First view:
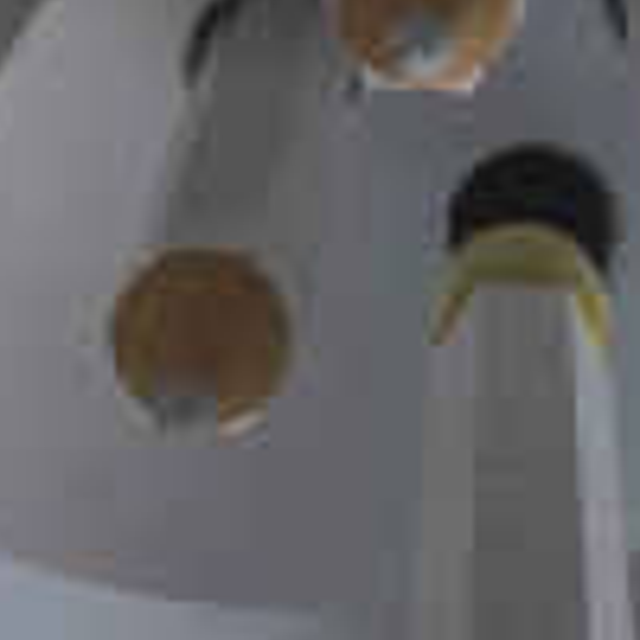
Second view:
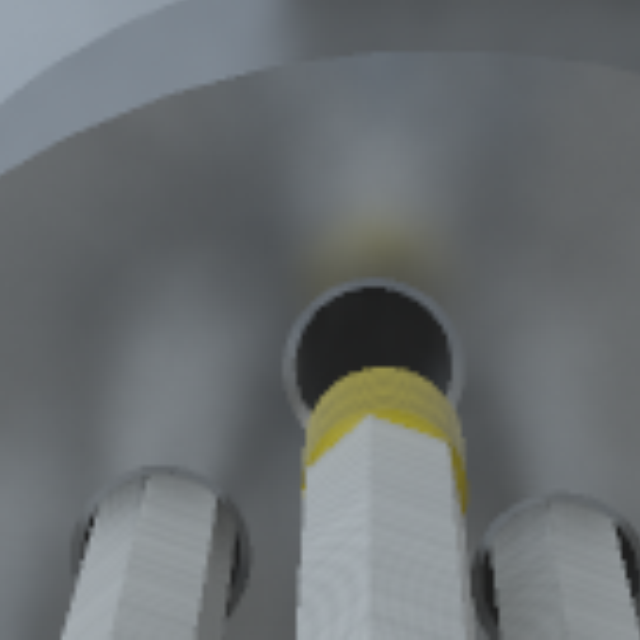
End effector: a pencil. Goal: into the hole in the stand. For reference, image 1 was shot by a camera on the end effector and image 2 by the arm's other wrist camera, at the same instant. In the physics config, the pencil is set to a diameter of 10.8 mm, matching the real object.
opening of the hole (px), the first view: [530, 235]
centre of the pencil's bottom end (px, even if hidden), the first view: [520, 302]
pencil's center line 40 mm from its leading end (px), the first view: [521, 529]
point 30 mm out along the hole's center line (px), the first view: [535, 374]
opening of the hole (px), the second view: [373, 369]
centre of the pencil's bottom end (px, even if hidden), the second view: [383, 442]
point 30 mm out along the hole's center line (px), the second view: [373, 494]
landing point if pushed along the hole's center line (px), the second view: [383, 376]
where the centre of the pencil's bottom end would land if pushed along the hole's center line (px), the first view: [518, 230]
